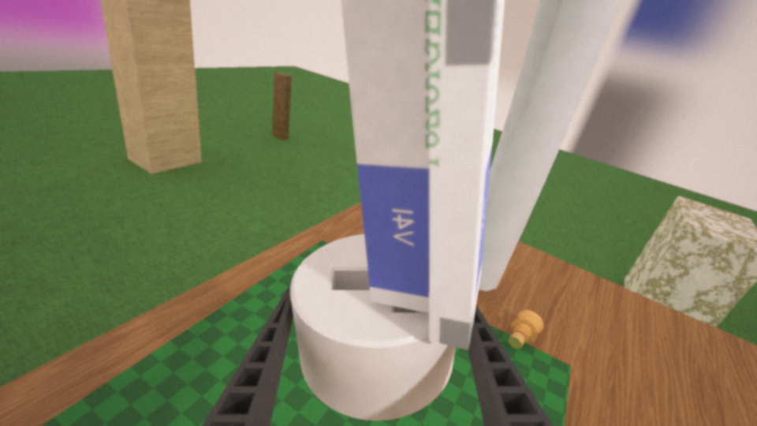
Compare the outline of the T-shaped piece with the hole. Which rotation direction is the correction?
Counterclockwise

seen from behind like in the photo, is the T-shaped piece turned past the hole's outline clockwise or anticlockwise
clockwise

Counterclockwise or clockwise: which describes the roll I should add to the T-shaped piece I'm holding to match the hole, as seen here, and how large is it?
Counterclockwise, 19.7°.

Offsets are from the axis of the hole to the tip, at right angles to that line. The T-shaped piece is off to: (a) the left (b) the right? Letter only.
b

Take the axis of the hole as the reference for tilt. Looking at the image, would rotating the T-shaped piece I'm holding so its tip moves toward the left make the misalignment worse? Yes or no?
No

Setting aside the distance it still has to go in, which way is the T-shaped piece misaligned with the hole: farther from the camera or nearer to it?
Nearer

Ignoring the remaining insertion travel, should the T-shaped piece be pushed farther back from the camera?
Yes.
